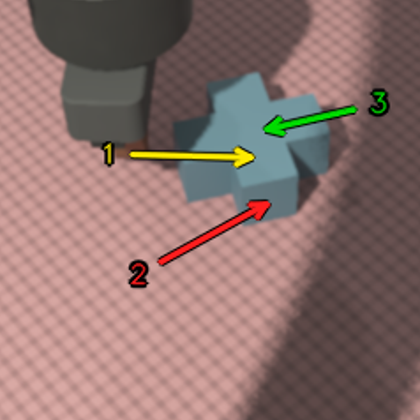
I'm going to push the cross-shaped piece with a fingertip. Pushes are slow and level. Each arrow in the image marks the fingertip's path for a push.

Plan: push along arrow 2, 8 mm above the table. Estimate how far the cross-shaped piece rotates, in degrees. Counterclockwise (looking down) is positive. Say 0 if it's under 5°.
28

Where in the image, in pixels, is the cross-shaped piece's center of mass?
(250, 148)

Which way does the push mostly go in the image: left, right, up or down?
right
